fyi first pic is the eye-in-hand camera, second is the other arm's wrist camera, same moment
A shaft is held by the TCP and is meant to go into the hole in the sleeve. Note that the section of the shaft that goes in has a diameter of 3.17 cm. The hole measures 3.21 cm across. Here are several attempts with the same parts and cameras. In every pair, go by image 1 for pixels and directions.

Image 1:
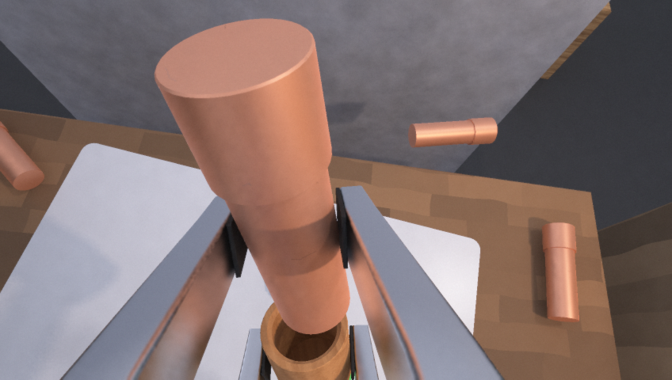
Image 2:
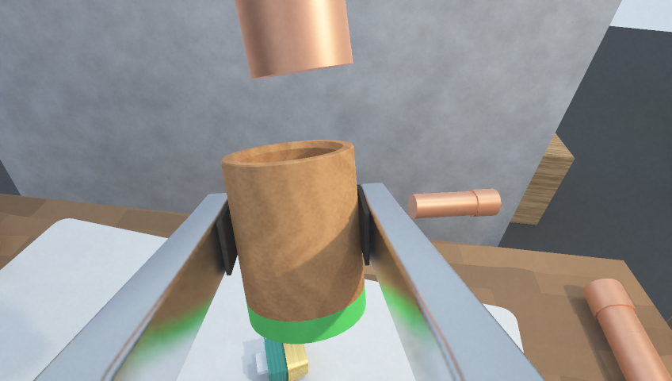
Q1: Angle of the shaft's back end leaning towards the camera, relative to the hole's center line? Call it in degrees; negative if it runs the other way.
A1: 1

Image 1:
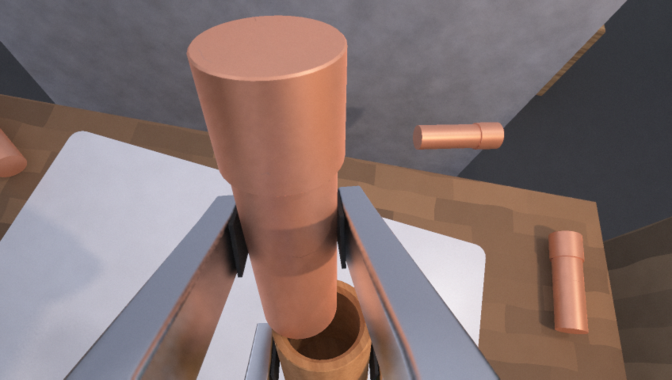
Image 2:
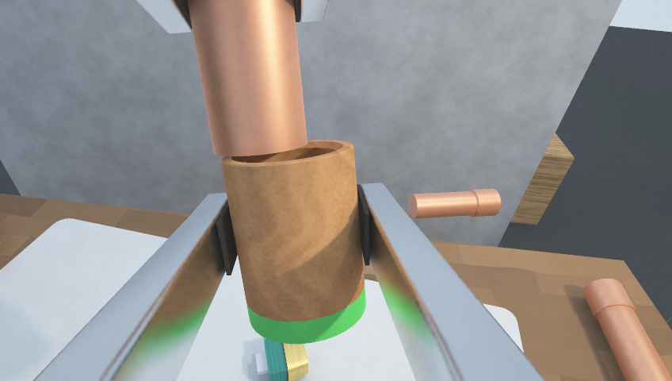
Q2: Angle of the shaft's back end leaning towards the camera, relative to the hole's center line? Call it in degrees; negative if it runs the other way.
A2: 1
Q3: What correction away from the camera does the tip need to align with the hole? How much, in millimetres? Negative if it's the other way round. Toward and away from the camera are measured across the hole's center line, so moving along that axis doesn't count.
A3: -8.5

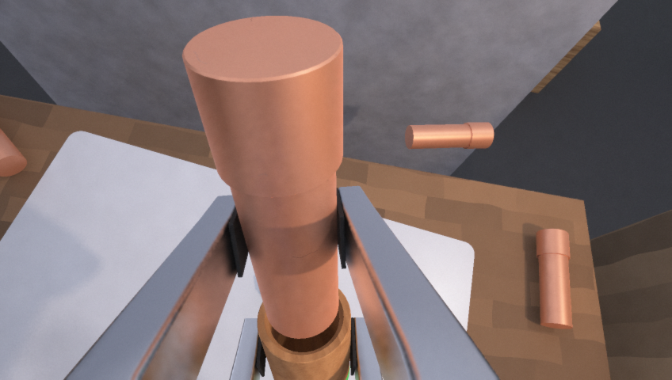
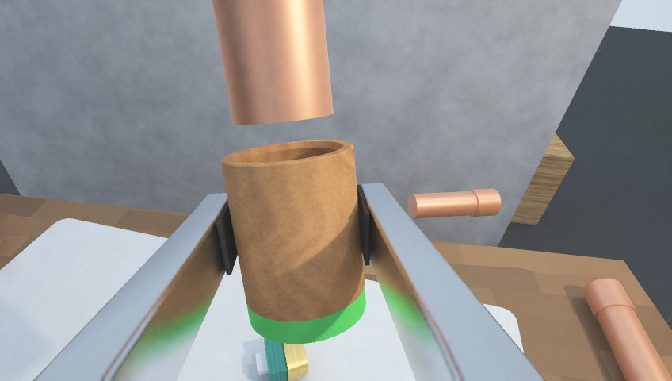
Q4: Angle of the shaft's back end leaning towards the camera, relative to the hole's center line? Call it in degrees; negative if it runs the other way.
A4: 0
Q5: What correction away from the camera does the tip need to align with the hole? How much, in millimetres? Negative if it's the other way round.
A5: 0.0

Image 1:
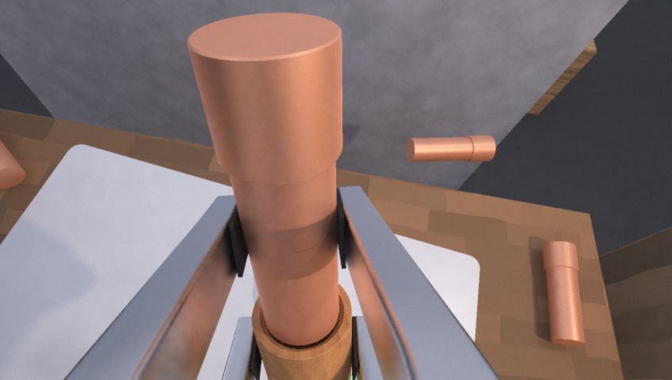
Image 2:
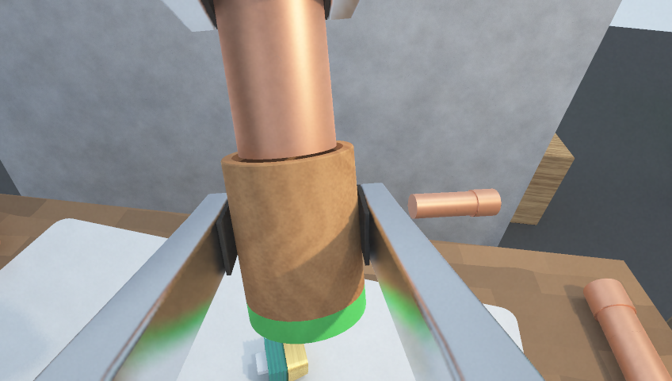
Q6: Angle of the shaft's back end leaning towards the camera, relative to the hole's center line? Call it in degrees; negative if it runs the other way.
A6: -1
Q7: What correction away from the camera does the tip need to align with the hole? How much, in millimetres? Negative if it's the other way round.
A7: -0.1

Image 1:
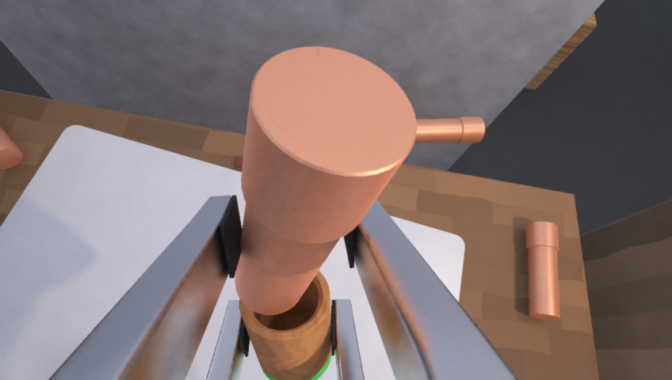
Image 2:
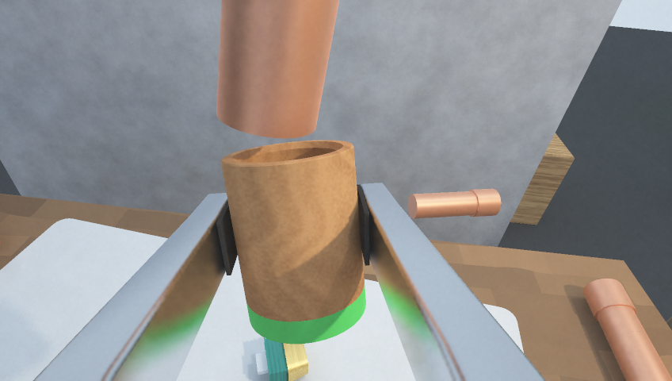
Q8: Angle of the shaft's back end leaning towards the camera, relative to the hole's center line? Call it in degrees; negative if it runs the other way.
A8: 18
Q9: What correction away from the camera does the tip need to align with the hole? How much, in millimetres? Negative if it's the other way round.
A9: -3.5

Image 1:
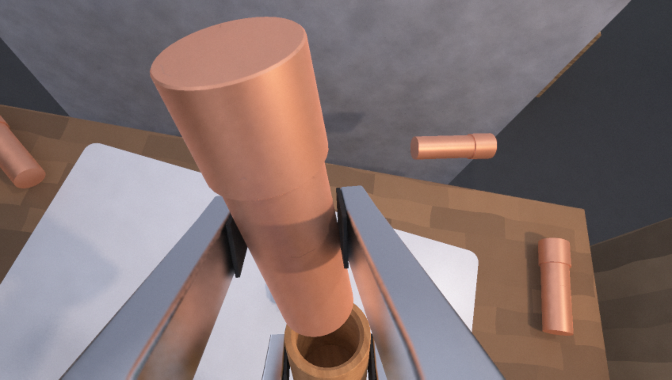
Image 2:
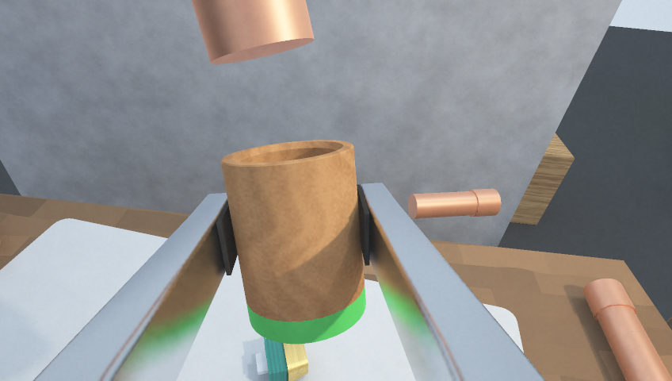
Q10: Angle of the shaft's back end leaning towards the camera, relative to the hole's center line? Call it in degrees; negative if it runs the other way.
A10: 0
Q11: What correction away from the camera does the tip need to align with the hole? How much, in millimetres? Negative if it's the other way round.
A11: 0.2
